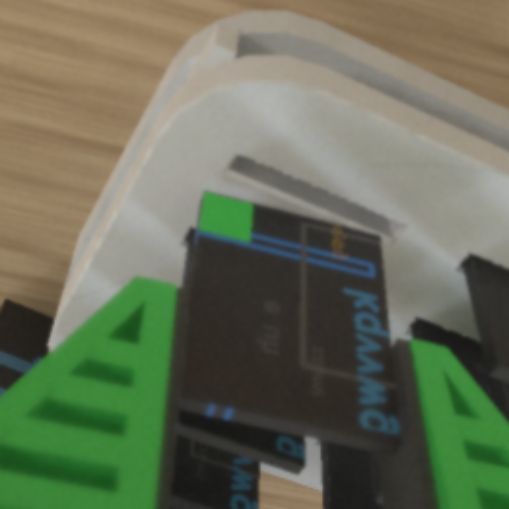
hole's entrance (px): [316, 199]
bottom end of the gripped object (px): [291, 217]
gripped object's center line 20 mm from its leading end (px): [289, 336]
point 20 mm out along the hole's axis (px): [322, 308]
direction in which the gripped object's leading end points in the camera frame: [0.02, -0.55, 0.83]
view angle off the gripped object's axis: 41°
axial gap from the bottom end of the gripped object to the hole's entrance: 2.2 mm
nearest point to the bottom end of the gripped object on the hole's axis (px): [317, 210]
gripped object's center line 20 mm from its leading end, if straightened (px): [292, 330]
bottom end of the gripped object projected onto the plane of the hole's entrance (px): [291, 207]

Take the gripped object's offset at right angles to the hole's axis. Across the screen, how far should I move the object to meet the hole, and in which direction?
3.4 mm to the right

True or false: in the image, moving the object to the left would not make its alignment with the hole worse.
False

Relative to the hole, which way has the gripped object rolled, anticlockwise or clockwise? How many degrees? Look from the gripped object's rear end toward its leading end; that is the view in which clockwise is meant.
10° anticlockwise

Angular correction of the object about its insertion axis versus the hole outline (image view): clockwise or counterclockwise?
clockwise

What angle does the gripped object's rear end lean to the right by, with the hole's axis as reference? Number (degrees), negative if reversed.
-1

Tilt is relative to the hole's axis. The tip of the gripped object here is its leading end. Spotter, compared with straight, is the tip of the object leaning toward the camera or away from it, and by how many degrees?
Toward the camera, 3°

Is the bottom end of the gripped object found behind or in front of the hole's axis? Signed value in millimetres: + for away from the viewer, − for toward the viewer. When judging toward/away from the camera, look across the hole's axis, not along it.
+1.1

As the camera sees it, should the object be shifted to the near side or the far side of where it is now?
the near side
